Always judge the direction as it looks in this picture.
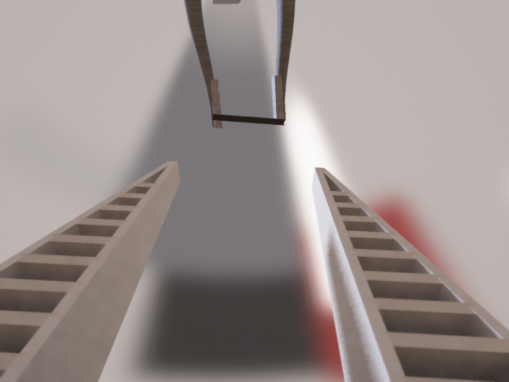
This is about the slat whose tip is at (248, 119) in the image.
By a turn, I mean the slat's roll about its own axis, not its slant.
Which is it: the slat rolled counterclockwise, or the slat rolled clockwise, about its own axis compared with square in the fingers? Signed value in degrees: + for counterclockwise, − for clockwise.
-8.4
